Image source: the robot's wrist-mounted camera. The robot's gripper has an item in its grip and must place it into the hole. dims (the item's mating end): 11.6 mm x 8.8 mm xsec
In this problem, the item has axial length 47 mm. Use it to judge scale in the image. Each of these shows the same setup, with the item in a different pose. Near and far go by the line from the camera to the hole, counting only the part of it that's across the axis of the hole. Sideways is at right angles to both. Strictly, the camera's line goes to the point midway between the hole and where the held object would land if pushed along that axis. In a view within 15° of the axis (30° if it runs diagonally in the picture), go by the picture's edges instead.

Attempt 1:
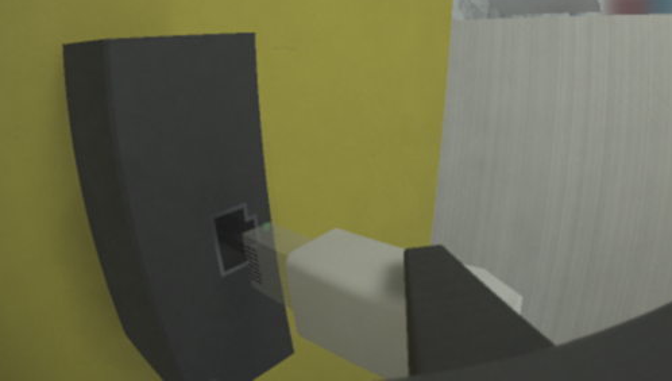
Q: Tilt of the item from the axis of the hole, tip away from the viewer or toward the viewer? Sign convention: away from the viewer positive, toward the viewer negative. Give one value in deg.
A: 0
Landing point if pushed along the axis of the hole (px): x=233, y=240

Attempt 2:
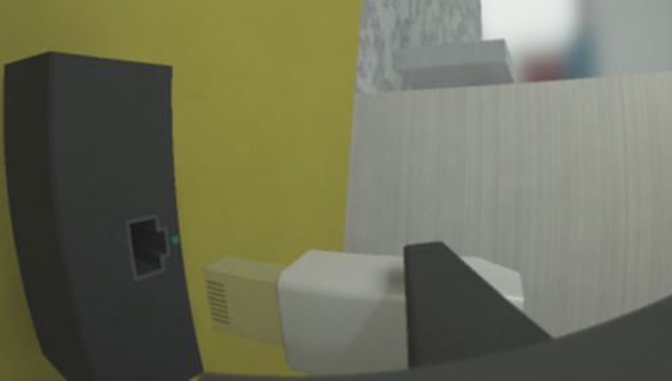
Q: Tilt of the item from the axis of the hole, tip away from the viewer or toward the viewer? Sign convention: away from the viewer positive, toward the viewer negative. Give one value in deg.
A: -8
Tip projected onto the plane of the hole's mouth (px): x=125, y=253

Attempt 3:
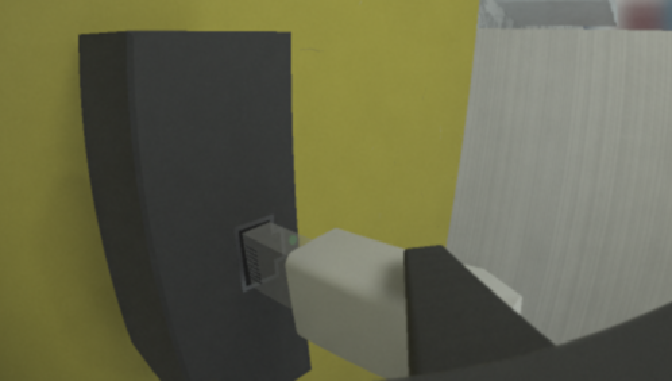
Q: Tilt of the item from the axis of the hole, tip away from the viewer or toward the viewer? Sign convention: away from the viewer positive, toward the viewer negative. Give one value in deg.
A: 0
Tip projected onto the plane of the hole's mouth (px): x=258, y=253

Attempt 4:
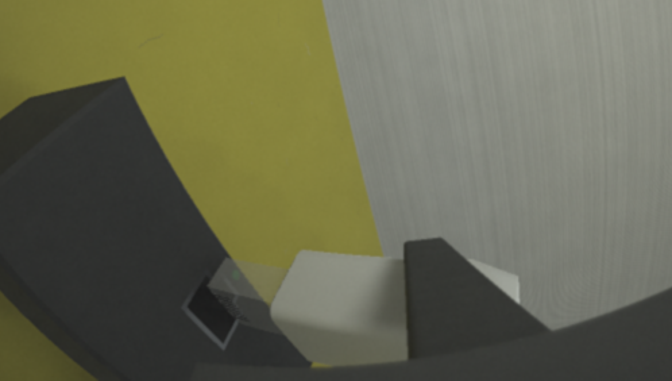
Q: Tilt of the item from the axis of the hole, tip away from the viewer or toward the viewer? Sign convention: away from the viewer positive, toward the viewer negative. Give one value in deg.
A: 1
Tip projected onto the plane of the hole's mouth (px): x=219, y=289

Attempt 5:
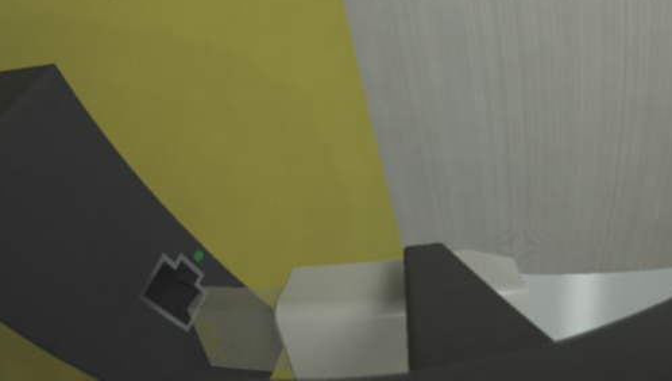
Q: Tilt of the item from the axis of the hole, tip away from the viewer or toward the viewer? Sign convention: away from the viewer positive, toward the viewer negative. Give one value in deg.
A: -10
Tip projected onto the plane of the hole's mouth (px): x=167, y=308

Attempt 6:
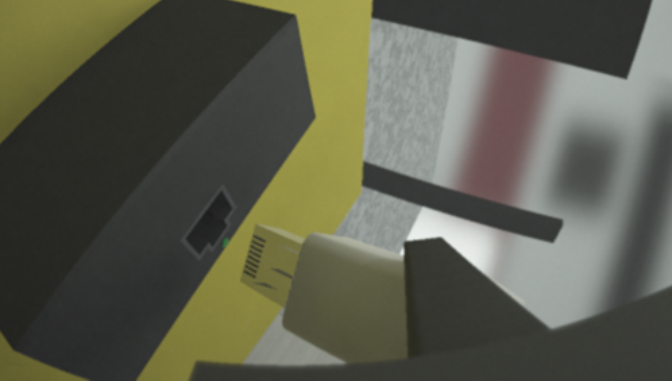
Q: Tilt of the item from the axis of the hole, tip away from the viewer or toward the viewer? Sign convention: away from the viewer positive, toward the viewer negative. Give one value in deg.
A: 21
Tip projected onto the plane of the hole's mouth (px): x=215, y=230
